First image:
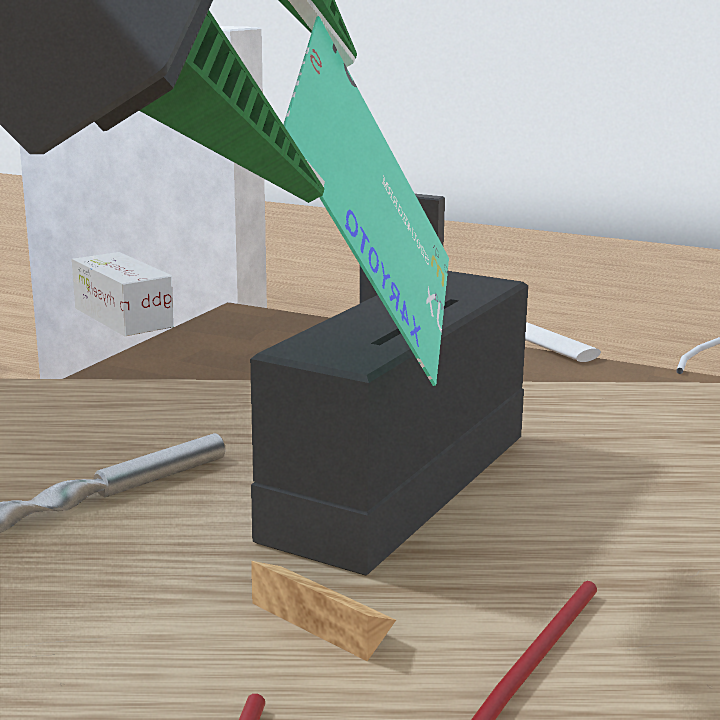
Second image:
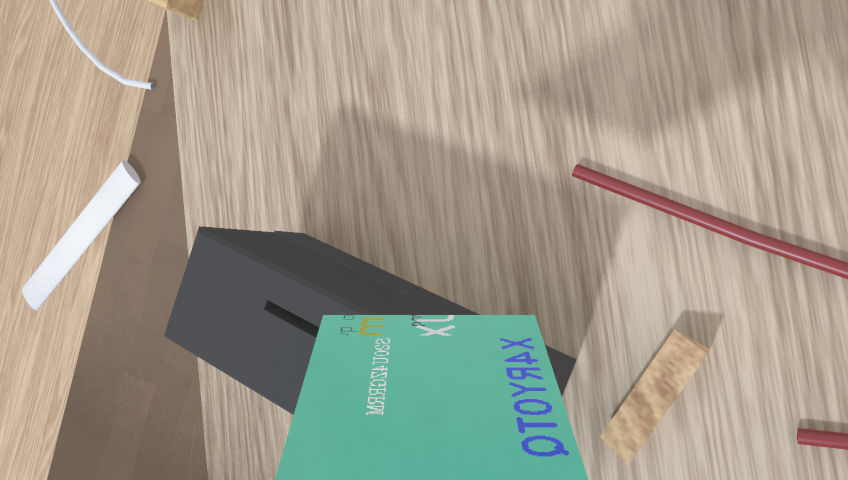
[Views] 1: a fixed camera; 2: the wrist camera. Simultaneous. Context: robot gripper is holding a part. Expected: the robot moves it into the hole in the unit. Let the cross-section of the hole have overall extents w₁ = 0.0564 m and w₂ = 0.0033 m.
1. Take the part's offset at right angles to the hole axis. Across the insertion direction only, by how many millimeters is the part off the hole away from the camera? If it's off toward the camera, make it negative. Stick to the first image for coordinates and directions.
-36 mm
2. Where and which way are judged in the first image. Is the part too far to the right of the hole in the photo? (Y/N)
Y
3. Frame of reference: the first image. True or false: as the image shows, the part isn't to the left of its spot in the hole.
True
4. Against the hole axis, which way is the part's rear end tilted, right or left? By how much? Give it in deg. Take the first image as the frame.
Left, 25 deg
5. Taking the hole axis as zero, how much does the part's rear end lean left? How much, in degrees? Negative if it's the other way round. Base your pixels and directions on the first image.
+25
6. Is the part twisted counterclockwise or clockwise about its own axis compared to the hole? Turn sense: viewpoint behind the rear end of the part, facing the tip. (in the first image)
Counterclockwise
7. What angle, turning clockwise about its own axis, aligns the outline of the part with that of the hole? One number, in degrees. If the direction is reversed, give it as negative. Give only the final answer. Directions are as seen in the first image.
+17
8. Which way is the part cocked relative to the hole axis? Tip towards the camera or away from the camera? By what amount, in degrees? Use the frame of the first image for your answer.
Away, 24 deg
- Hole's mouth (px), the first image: (417, 320)
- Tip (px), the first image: (441, 318)
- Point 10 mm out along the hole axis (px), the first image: (418, 290)
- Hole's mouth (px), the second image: (337, 343)
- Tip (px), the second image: (429, 315)
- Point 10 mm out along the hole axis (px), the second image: (317, 346)
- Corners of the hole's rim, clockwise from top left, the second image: (267, 299), (419, 380), (415, 391), (263, 309)
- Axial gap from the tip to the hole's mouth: 0.012 m
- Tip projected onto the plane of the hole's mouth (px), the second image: (447, 313)
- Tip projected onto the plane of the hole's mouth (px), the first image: (440, 357)
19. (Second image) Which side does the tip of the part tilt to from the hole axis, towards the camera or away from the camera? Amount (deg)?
Away, 21 deg
